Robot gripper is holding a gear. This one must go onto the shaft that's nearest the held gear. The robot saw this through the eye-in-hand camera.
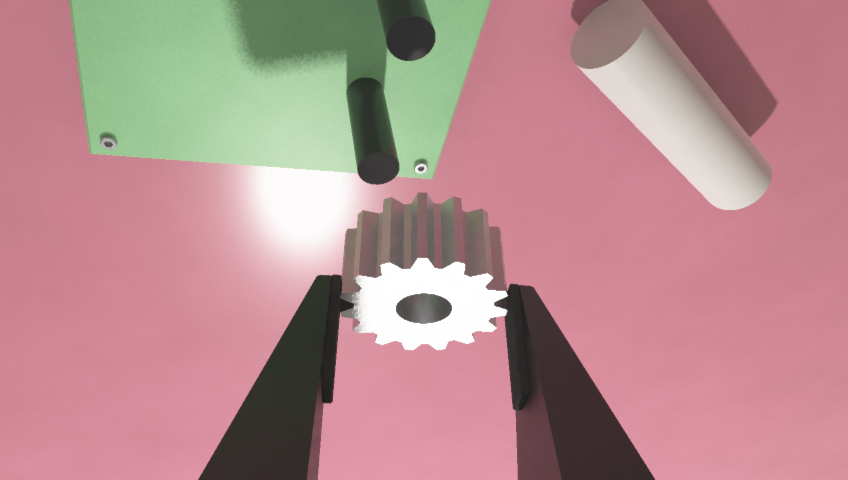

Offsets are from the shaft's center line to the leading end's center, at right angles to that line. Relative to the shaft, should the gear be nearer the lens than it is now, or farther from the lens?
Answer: Farther
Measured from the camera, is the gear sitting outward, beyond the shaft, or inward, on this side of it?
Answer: Inward
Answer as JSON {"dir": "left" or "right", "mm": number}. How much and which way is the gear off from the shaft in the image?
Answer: {"dir": "right", "mm": 6}
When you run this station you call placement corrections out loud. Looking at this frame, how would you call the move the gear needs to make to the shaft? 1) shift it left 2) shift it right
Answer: 1
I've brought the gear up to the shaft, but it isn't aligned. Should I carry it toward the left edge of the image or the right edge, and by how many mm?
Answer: The left edge, 6 mm
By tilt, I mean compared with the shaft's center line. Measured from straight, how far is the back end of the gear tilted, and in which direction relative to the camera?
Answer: 3°, away from the camera
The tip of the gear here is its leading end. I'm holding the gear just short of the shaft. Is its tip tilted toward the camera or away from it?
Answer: Toward the camera.
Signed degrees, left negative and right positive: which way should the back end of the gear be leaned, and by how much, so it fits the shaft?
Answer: +9°
